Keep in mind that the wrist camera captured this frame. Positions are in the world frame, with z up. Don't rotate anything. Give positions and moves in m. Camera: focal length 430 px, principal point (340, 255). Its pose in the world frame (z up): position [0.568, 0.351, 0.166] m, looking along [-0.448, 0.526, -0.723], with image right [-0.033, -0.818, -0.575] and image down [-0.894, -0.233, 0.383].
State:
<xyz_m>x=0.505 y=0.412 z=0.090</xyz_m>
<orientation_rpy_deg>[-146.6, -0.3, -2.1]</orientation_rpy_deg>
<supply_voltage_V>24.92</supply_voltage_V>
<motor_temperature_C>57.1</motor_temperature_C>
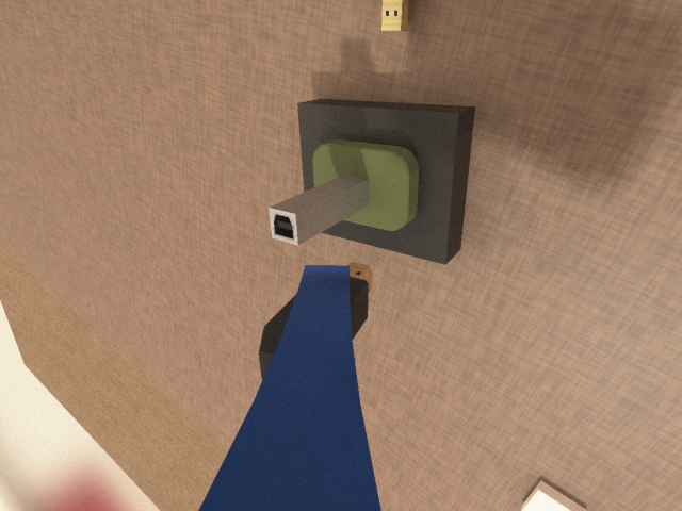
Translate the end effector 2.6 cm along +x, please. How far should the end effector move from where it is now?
x=0.026 y=0.000 z=0.000
